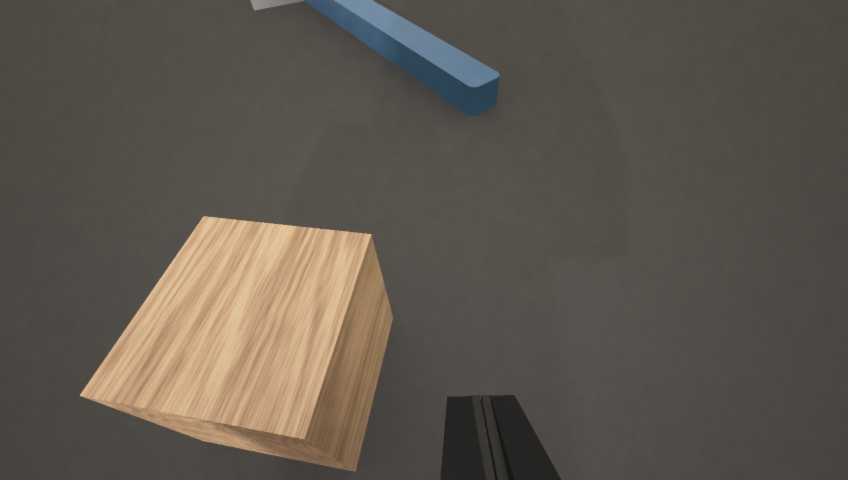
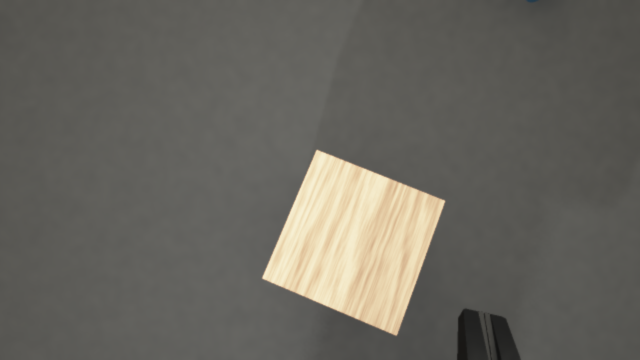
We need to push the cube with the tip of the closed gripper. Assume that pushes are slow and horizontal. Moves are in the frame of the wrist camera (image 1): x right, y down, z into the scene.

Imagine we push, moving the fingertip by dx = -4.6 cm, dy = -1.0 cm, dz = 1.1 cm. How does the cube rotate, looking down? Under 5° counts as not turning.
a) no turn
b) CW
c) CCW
a

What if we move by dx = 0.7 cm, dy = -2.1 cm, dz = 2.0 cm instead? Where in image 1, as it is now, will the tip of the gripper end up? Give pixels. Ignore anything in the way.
(491, 314)

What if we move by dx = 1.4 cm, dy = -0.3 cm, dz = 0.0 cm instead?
(532, 392)

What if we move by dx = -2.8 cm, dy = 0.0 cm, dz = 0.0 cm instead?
(379, 403)

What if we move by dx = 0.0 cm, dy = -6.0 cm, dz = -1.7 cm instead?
(491, 173)
